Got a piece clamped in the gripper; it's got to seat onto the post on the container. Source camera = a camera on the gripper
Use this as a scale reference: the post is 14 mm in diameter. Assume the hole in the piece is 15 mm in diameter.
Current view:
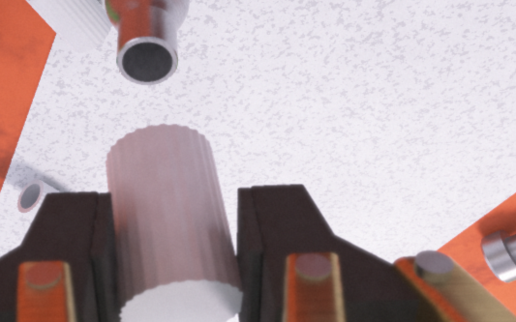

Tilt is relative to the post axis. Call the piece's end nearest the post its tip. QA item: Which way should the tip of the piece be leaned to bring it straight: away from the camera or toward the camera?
The tip should be leaned 5° away from the camera.

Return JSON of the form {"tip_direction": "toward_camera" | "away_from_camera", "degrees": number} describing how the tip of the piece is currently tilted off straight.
{"tip_direction": "toward_camera", "degrees": 5}

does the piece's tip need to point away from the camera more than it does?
yes

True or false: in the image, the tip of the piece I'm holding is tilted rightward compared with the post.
False

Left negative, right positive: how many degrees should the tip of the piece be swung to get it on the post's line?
6°

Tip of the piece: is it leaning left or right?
Left.

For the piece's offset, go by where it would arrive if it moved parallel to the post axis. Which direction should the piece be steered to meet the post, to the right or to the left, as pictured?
It should be steered to the left.

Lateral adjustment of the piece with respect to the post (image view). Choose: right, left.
Left

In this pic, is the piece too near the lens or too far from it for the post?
Too near

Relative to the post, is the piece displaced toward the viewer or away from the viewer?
Toward the viewer
